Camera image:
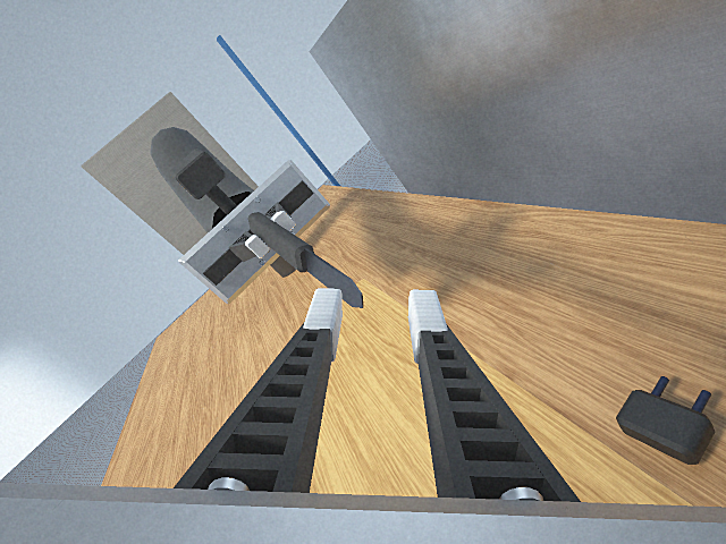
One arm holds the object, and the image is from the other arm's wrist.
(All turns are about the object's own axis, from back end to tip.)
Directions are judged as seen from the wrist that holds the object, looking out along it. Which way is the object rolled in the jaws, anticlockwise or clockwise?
Anticlockwise
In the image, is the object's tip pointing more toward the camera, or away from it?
Toward
